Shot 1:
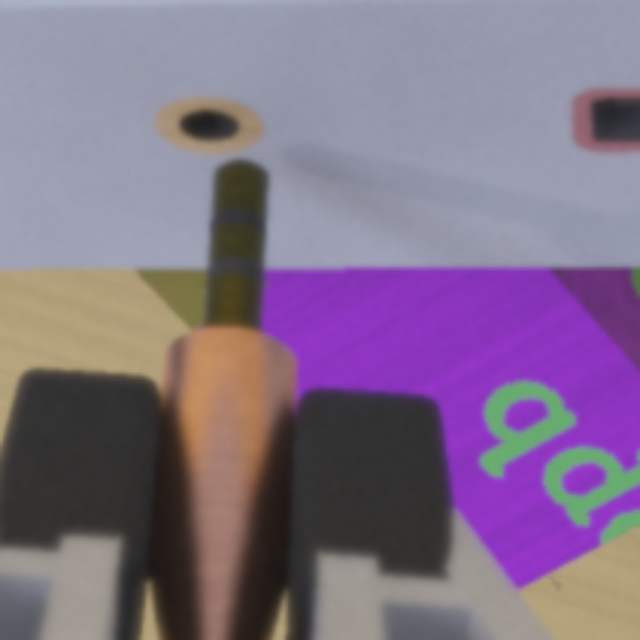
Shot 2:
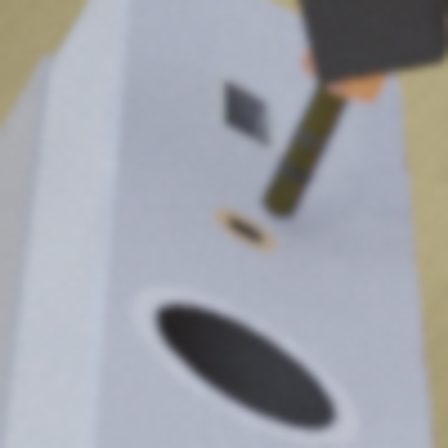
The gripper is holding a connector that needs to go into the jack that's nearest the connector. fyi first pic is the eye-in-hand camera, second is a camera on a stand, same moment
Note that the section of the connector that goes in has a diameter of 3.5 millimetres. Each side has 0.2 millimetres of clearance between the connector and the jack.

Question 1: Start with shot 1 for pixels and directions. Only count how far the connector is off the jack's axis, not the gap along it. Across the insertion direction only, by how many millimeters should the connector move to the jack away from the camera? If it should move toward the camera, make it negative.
-1.5 mm
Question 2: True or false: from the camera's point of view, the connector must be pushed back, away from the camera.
False
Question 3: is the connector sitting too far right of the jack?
yes
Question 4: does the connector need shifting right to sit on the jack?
no
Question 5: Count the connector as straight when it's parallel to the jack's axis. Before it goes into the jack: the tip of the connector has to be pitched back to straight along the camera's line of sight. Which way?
Toward the lens
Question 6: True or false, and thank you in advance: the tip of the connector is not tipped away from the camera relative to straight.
False
